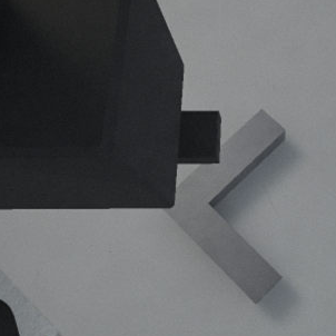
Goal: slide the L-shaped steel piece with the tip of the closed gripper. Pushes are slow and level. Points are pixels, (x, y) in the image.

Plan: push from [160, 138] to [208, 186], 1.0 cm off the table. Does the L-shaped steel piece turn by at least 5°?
No
